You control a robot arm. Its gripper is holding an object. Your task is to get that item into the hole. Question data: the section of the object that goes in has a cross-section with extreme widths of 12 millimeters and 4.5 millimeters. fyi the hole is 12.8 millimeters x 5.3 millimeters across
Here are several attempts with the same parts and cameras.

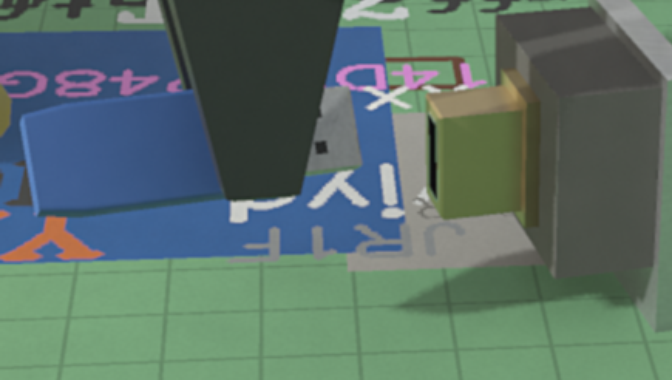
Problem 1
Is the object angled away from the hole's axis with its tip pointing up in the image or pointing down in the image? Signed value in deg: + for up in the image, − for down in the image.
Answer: +1
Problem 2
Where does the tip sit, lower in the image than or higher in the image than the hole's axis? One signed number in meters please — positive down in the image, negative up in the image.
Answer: -0.0056
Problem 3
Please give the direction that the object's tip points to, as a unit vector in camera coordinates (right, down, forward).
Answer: [0.92, -0.15, 0.35]

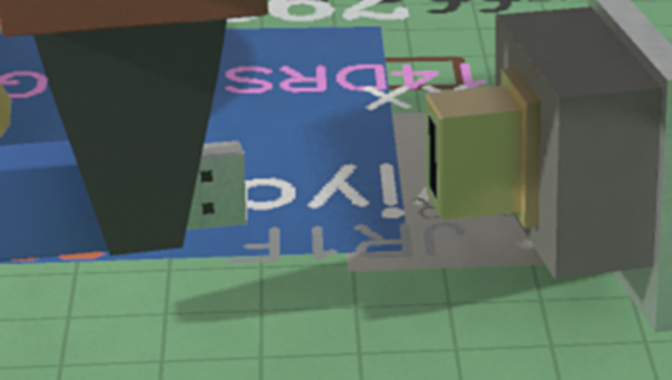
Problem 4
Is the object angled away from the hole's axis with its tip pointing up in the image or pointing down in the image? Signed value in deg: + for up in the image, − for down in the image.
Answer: -1
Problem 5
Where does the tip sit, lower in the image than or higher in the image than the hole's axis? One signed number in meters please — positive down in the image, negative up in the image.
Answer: +0.0009
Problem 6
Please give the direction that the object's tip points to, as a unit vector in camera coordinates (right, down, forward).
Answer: [0.94, -0.11, 0.31]

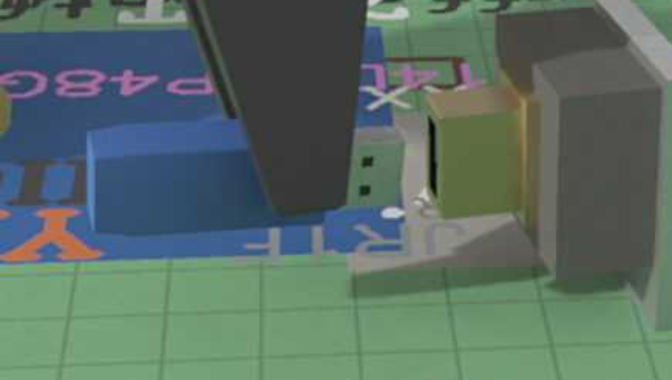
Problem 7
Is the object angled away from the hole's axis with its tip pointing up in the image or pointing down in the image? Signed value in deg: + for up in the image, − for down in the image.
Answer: -3
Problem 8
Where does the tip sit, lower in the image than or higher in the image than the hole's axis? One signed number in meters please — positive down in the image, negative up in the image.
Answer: +0.0009
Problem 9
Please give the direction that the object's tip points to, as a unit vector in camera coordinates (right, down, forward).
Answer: [0.93, -0.08, 0.35]

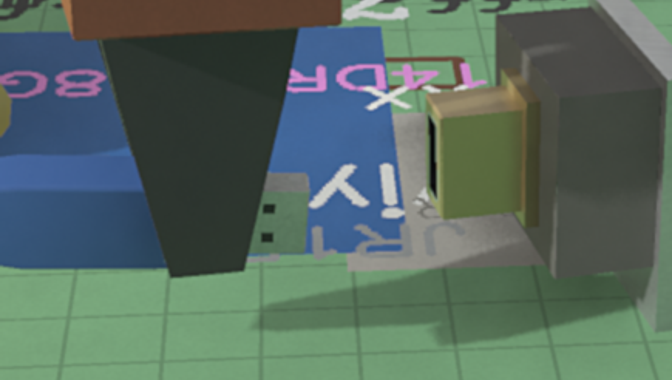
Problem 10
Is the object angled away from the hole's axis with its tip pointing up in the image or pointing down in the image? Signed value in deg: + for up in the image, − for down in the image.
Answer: -7
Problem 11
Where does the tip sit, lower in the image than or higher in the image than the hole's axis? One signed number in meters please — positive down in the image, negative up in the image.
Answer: +0.0065
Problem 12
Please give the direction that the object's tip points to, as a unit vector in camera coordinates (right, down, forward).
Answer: [0.96, -0.01, 0.26]

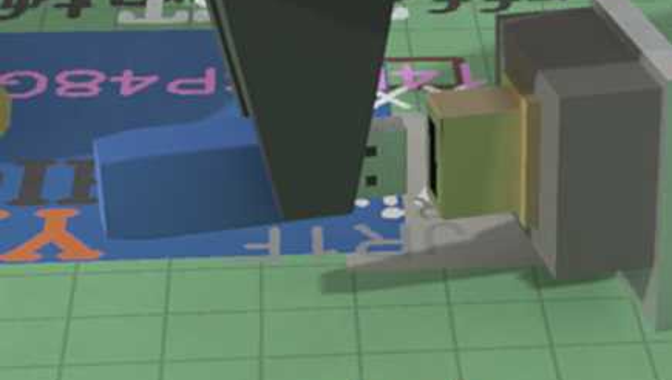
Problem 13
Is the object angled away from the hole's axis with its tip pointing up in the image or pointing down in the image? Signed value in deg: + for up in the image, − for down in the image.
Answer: +1
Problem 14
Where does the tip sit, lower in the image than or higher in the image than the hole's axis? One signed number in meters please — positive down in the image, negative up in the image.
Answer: -0.0008
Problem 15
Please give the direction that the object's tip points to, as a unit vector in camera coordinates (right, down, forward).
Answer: [0.94, -0.14, 0.30]

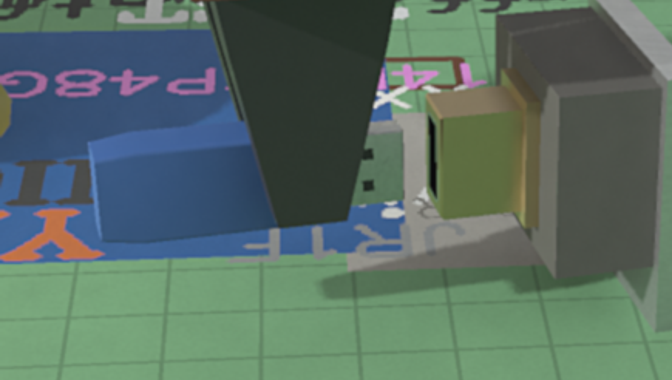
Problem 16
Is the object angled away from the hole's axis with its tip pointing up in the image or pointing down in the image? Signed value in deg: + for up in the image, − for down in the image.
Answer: 0
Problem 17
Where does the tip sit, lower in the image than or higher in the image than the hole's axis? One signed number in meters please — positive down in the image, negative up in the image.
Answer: 0.0000
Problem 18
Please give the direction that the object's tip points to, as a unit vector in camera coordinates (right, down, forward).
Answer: [0.94, -0.13, 0.31]

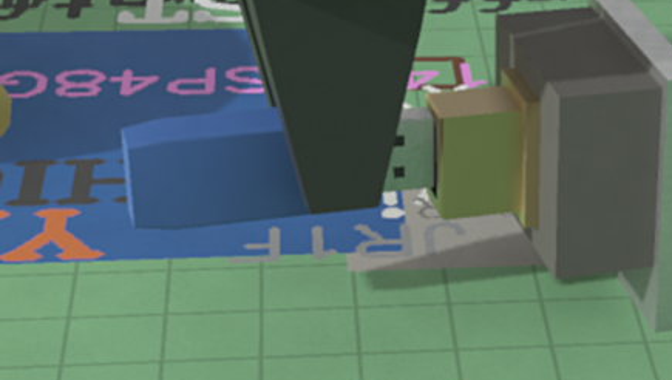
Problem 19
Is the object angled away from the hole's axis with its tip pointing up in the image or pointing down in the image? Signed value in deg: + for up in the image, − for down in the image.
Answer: 0
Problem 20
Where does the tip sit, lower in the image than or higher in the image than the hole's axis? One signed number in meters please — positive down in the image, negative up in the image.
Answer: -0.0016
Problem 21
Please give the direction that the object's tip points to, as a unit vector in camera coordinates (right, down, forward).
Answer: [0.94, -0.13, 0.31]

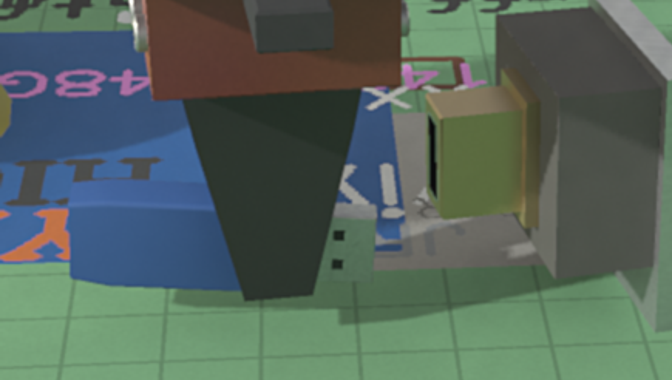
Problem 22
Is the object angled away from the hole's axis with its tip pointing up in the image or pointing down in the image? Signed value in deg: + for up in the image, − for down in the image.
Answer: -9
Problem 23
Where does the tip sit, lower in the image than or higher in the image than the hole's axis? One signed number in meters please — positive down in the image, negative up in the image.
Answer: +0.0126
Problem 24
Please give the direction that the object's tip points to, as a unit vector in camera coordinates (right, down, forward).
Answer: [0.98, 0.04, 0.17]
